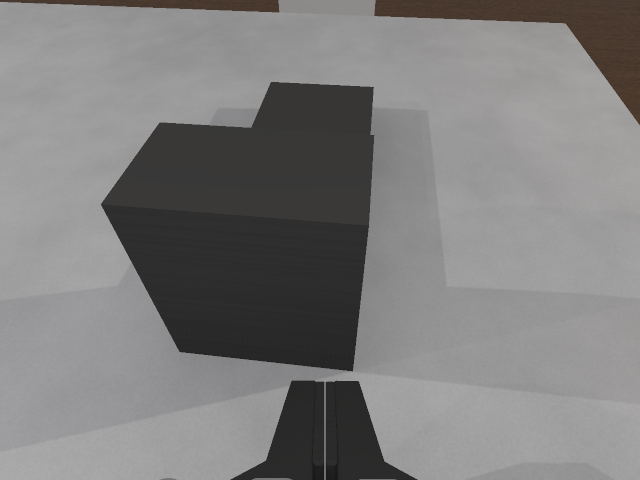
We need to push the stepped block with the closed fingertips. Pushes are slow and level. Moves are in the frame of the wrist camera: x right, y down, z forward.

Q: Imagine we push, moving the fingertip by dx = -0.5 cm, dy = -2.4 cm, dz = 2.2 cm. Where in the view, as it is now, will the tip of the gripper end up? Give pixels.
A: (305, 306)

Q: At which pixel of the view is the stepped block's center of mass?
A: (289, 201)

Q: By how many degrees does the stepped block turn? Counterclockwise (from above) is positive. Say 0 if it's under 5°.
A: 0
